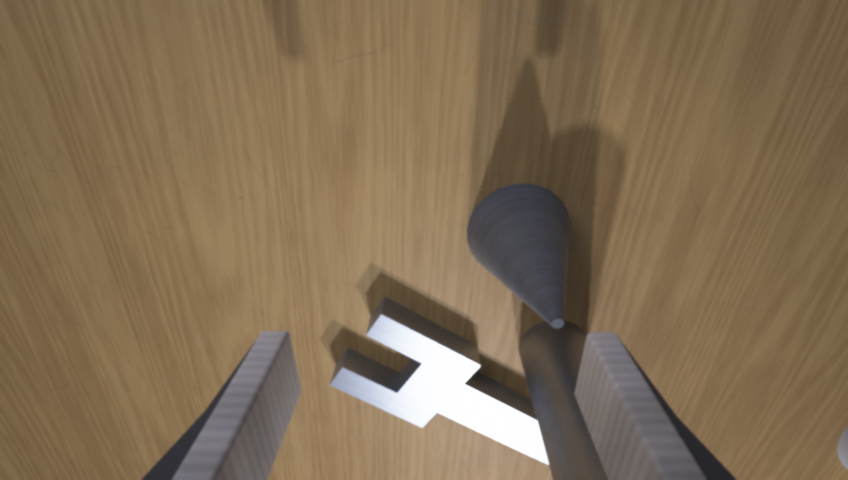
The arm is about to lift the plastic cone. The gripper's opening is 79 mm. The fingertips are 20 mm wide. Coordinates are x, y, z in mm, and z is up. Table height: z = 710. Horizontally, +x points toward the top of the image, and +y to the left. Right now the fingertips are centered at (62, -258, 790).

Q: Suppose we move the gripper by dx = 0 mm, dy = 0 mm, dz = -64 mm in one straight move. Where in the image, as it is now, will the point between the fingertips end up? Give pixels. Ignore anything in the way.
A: (436, 253)

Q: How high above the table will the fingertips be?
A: 16 mm

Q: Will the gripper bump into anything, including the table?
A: Yes.

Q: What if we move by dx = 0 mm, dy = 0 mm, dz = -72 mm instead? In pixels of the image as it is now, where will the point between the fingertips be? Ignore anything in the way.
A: (436, 245)
